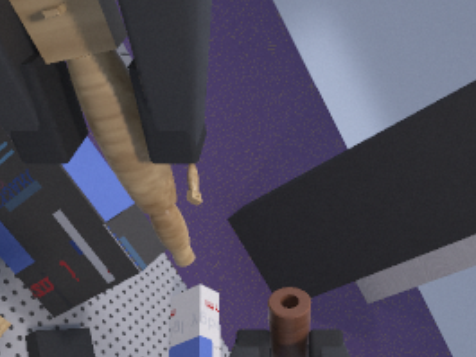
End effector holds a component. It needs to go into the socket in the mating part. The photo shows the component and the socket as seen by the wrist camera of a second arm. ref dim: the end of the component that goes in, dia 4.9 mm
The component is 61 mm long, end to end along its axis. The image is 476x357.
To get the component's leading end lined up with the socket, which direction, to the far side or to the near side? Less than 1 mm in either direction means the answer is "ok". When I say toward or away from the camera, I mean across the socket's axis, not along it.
near side
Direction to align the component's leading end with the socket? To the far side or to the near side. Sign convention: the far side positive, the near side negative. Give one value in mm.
-7.1
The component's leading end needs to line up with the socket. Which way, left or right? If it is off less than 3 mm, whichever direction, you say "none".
right
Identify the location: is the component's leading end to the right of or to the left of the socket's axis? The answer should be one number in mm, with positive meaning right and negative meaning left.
-25.4
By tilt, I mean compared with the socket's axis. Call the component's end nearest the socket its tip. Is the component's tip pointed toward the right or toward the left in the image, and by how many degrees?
Toward the right, 10°
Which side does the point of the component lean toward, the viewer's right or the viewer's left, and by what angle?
The viewer's right, 10°
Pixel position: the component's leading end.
(185, 260)
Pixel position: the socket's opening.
(289, 301)
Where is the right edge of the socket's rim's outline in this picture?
(299, 300)
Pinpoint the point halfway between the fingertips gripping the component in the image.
(118, 148)
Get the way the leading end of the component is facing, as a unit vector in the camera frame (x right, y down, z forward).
[0.18, 0.70, 0.69]
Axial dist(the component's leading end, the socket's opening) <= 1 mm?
no
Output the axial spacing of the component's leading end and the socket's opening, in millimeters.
11.6
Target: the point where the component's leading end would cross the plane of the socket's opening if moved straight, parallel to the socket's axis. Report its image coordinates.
(192, 292)
